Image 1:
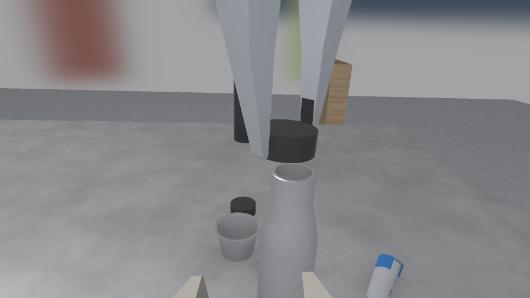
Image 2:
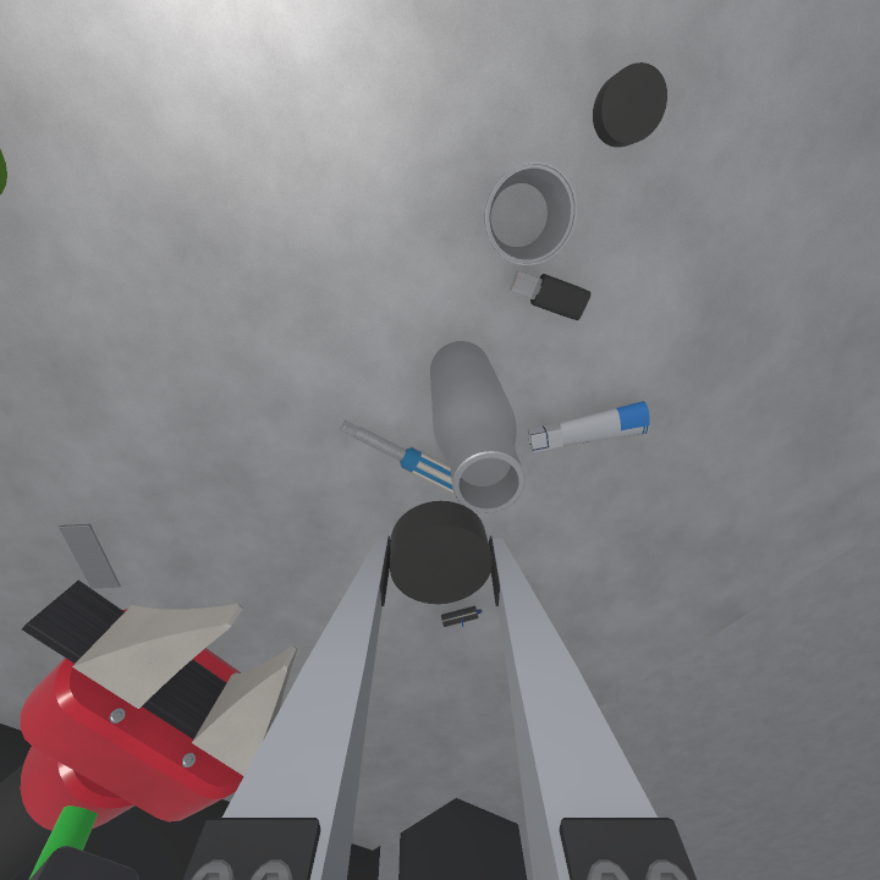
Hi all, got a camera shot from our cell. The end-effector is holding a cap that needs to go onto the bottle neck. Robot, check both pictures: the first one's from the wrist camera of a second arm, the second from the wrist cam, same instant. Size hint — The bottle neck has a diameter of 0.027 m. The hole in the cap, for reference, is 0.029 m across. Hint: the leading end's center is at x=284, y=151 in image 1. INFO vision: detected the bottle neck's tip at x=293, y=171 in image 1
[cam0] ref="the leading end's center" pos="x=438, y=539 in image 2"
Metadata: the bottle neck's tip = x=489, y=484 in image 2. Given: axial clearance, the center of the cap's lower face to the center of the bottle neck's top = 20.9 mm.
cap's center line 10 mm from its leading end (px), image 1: x=286, y=132
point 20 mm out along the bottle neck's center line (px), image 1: x=296, y=140
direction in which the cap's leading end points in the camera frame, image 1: [-0.07, 0.93, 0.35]
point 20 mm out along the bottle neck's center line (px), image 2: x=497, y=517
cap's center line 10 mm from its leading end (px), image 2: x=440, y=560
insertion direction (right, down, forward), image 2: [-0.04, -0.45, 0.89]
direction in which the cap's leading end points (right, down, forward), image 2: [-0.08, -0.45, 0.89]
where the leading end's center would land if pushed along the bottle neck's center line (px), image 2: x=436, y=503
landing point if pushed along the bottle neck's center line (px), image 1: x=282, y=186

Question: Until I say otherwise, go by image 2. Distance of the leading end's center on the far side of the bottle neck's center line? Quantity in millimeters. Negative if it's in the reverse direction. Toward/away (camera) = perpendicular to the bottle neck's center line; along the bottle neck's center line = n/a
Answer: +5.1

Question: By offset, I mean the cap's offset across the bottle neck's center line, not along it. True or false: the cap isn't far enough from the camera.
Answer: False

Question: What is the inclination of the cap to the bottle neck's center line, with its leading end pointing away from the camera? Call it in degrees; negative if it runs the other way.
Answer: -1

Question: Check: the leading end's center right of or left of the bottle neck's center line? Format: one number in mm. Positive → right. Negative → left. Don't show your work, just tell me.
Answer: -20.4

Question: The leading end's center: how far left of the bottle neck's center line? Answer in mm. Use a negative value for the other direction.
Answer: +20.4

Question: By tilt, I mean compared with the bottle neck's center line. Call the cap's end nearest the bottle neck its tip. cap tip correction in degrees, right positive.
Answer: 2

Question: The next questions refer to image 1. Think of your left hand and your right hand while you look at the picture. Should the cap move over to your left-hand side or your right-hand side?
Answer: It should move over to the right-hand side.

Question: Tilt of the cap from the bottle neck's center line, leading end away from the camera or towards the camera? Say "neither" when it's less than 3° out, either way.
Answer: neither
